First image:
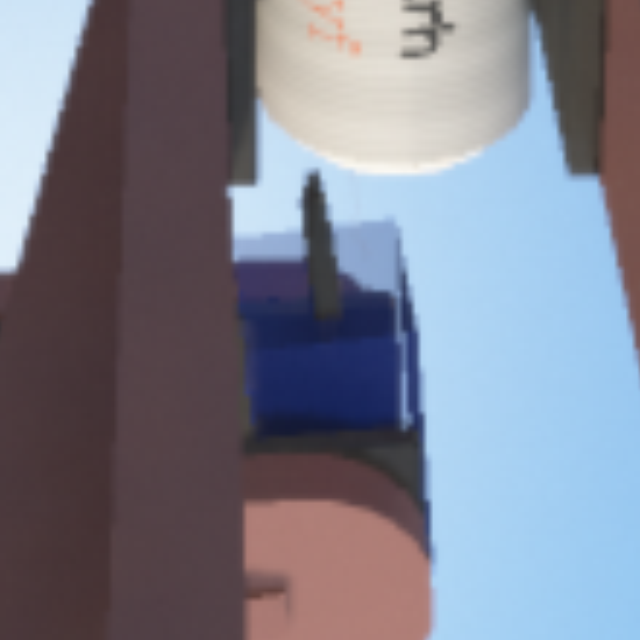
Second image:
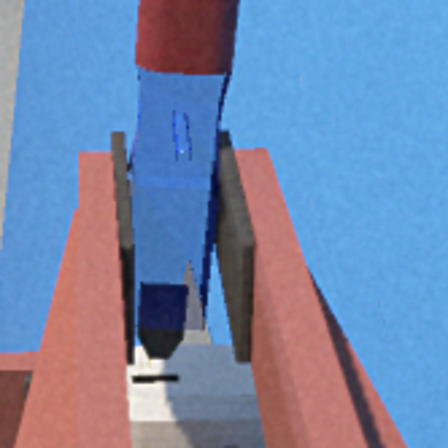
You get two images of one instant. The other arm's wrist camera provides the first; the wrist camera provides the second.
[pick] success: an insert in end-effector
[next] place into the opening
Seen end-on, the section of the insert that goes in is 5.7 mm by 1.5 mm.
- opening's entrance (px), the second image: [155, 378]
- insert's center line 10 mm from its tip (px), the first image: [326, 324]
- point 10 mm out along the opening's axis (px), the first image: [361, 259]
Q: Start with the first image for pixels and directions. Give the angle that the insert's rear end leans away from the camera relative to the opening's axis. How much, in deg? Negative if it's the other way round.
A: 4
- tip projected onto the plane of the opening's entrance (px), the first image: [314, 106]
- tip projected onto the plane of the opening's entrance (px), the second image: [157, 391]
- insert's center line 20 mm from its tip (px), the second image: [170, 211]
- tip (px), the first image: [314, 184]
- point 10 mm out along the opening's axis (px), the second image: [156, 312]
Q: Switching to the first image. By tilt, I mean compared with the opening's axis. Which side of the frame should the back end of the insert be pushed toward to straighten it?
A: Left
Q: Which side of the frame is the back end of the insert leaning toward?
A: Right
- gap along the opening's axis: 5.0 mm
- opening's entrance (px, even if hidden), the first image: [362, 106]
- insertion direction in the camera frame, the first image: [-0.01, -0.91, -0.41]
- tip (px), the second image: [158, 358]
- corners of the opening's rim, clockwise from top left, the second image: [131, 375], [179, 373], [180, 382], [131, 383]
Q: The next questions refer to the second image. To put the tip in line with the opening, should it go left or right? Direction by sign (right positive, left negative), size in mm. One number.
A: -0.3
